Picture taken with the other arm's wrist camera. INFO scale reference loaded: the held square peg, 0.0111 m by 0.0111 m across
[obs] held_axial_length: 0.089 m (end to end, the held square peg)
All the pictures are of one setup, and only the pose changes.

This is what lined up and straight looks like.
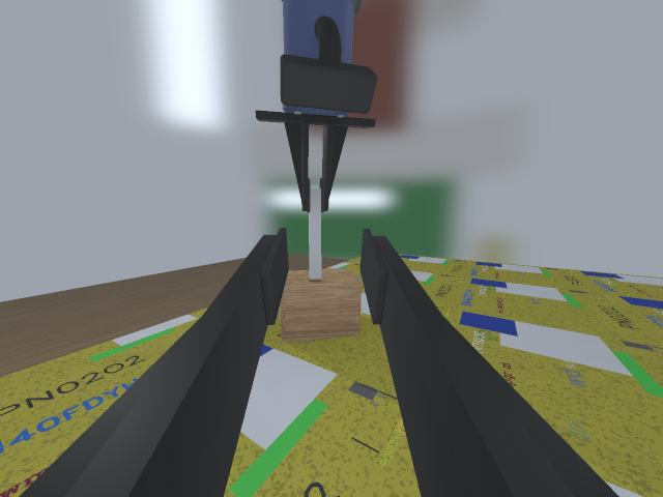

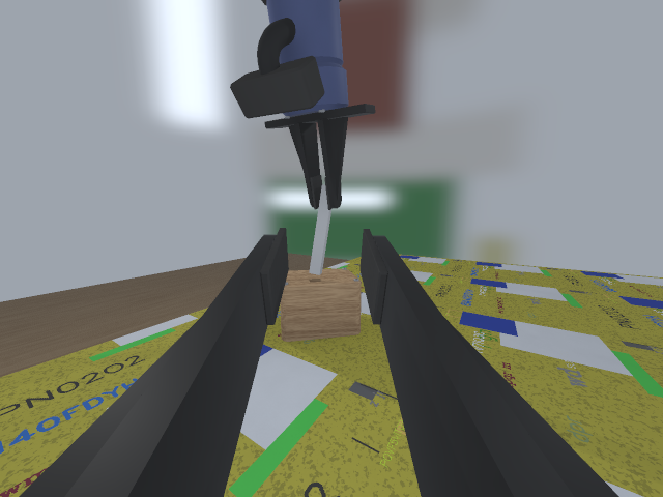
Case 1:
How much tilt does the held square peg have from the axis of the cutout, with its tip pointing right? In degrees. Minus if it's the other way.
-9
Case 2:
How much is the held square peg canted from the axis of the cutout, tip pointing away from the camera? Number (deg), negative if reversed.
-1
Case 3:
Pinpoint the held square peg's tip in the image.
[315, 273]

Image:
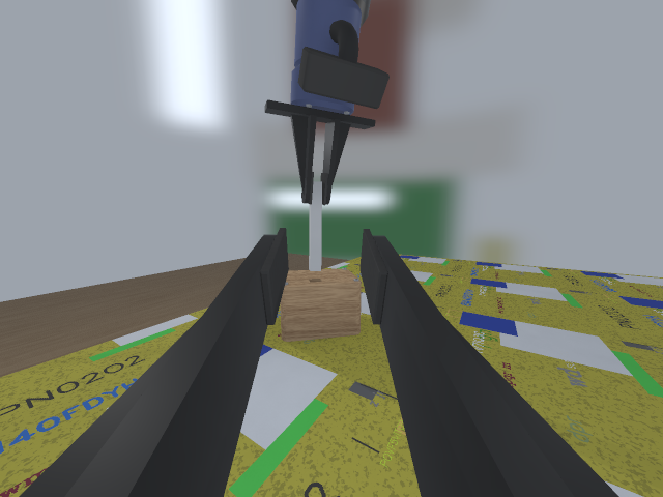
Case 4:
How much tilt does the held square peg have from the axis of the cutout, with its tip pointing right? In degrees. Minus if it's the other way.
-1
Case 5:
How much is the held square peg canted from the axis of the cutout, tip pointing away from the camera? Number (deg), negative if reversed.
-5
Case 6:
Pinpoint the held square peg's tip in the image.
[315, 270]

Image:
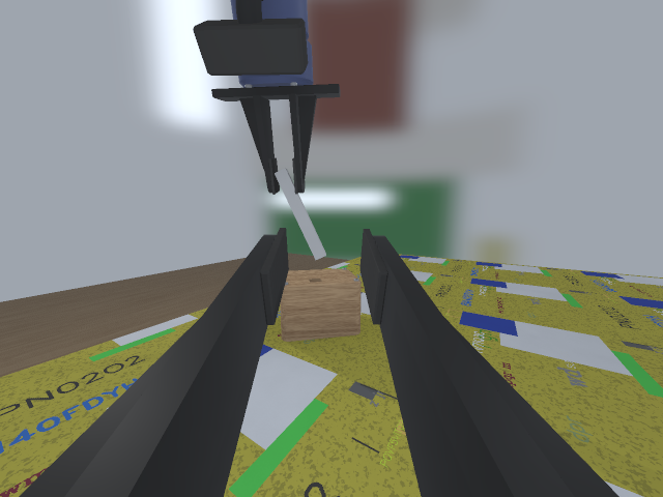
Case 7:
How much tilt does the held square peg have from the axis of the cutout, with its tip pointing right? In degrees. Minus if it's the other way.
24
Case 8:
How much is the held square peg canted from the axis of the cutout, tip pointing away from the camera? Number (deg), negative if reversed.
3
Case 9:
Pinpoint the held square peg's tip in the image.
[321, 256]

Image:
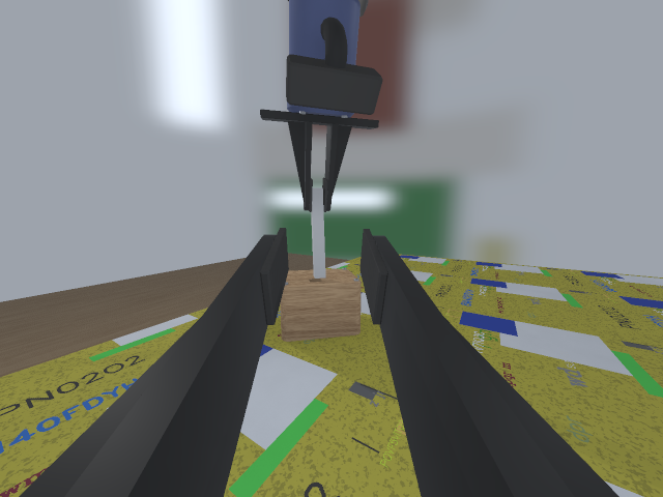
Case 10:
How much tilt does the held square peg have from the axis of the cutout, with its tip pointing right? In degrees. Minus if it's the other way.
2
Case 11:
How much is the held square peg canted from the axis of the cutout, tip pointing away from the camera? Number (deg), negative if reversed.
0
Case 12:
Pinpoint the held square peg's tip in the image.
[319, 276]

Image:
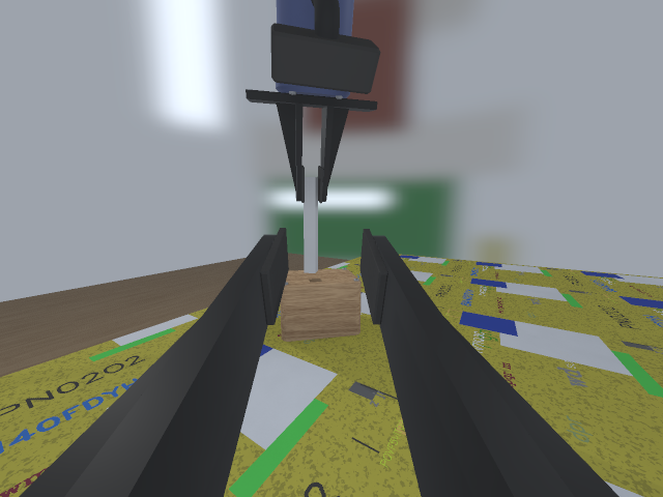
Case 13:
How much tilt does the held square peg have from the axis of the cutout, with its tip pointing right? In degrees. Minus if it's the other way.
0
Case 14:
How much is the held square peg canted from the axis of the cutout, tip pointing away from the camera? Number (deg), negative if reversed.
3
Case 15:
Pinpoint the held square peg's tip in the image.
[311, 271]

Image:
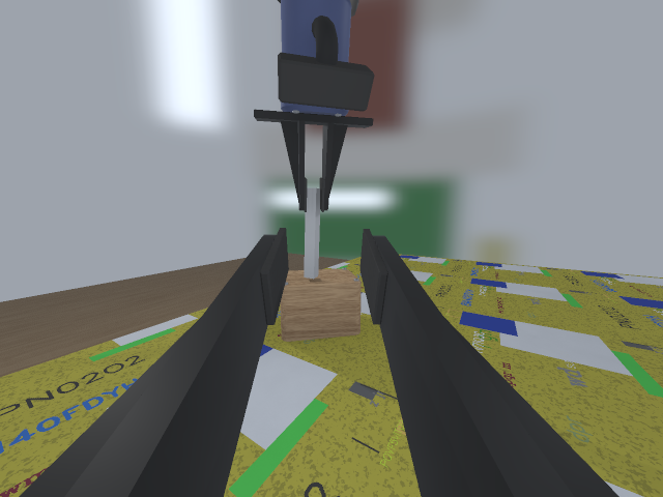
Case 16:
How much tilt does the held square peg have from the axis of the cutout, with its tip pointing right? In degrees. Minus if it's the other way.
-2
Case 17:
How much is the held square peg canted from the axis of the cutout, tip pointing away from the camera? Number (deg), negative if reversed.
2
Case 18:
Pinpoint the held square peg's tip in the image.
[311, 276]

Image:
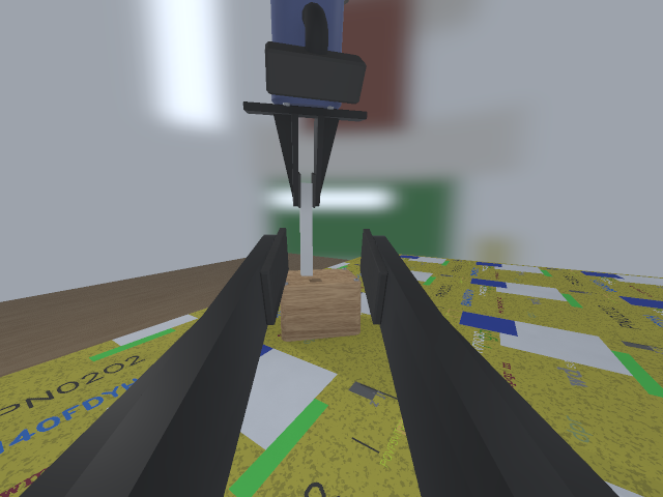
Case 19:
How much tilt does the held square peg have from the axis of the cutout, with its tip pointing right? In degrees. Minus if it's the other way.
0
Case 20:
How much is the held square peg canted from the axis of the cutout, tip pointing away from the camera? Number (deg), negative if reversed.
0
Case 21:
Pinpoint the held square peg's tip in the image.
[306, 274]
